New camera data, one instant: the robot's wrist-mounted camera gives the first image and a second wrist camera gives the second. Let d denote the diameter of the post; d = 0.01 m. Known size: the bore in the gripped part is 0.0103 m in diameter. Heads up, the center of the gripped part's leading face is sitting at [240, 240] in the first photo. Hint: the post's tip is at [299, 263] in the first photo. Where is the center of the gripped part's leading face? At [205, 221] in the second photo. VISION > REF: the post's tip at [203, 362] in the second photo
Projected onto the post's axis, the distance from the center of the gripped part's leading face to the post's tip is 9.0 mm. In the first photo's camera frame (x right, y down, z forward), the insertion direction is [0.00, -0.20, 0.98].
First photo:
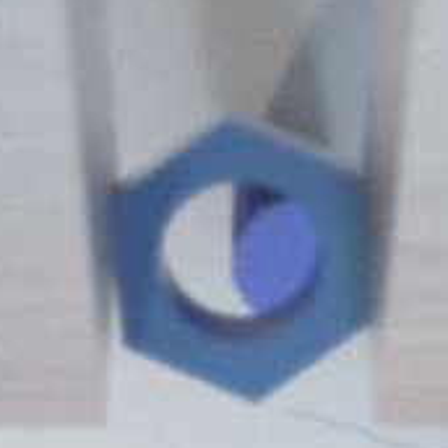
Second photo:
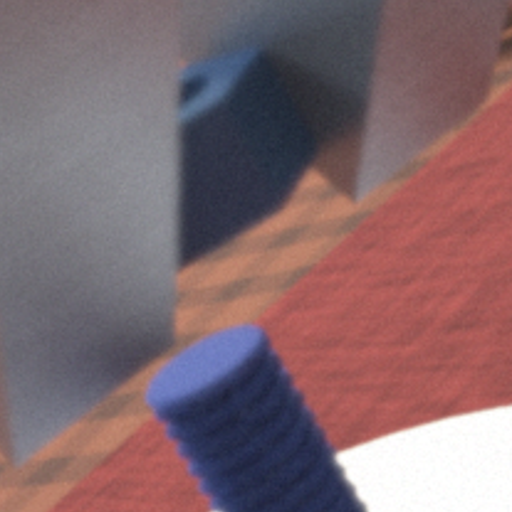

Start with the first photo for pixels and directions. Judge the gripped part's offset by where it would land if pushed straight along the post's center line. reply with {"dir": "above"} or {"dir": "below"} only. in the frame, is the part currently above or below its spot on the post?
{"dir": "above"}

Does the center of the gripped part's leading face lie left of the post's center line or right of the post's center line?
left

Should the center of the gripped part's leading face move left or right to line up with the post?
right
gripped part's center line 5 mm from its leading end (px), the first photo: [240, 253]
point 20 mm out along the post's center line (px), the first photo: [308, 320]
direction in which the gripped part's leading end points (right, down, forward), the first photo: [0.00, -0.20, 0.98]
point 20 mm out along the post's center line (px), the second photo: [57, 120]
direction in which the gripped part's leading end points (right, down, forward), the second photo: [0.49, 0.84, 0.23]
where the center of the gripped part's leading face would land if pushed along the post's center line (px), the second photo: [269, 329]
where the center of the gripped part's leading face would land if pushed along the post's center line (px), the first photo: [240, 219]
